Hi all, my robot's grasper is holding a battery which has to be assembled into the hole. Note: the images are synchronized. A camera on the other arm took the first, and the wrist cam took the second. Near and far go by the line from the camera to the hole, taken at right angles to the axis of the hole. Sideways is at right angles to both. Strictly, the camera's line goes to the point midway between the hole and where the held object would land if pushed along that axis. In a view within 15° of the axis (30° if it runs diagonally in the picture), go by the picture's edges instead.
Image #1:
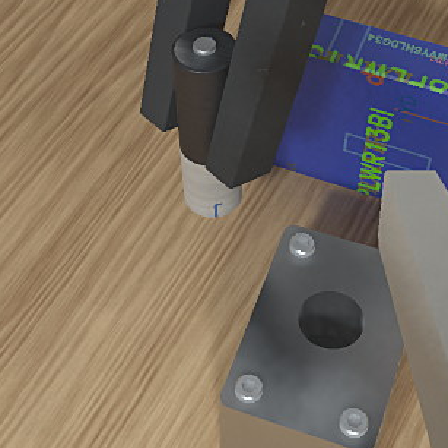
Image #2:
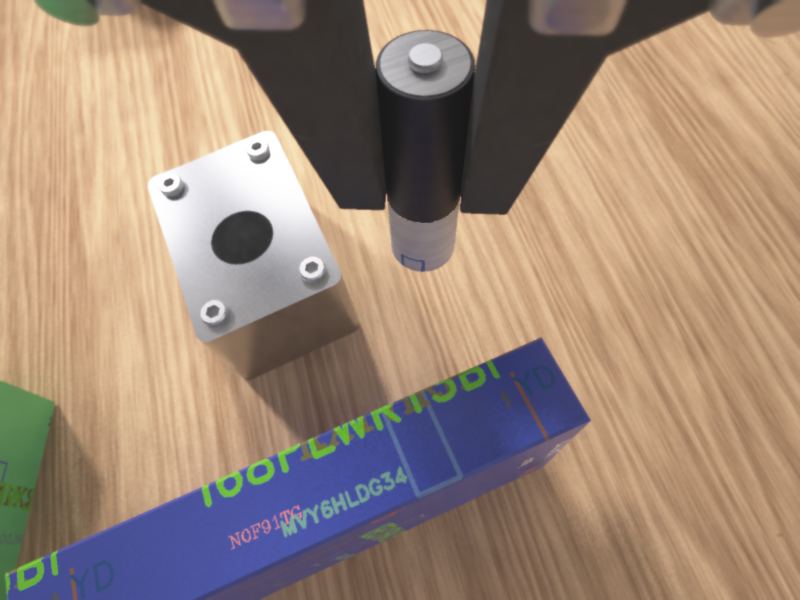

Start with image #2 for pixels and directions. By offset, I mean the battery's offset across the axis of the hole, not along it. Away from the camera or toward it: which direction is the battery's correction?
Away from the camera.
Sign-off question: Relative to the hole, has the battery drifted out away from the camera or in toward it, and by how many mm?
In toward the camera, 20.3 mm
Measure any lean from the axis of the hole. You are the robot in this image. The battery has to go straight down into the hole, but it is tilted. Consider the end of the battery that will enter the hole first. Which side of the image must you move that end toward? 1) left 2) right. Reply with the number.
2
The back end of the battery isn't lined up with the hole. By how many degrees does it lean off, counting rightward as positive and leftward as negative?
+3°
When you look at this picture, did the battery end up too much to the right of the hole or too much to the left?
right
